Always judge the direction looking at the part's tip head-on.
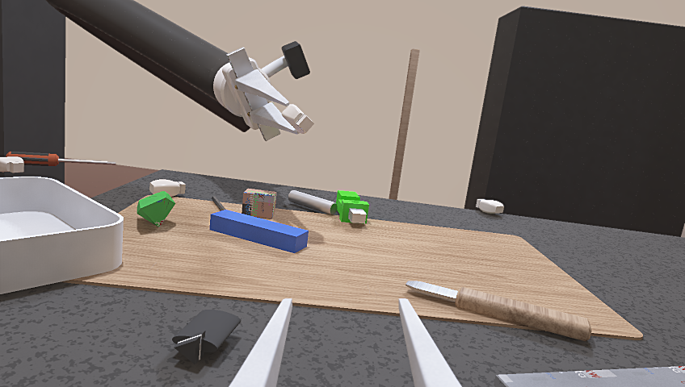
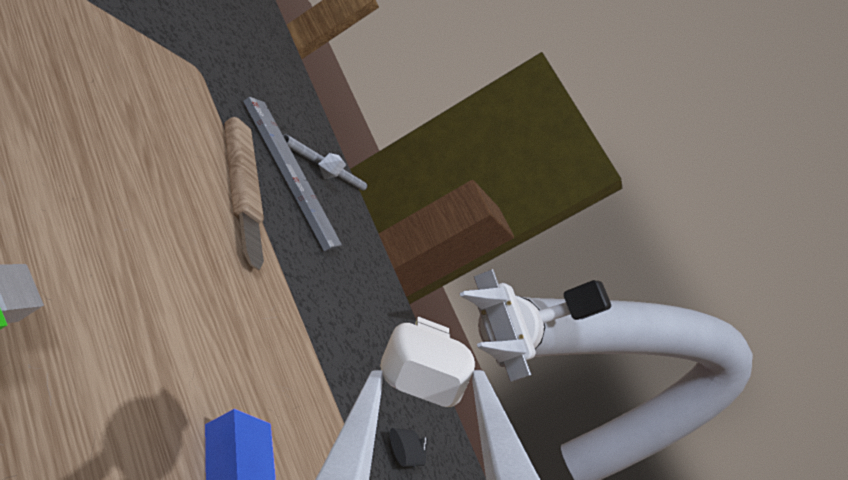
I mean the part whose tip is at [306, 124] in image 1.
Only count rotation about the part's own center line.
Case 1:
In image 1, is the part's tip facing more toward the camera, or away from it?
Toward
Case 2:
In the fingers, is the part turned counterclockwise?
Yes
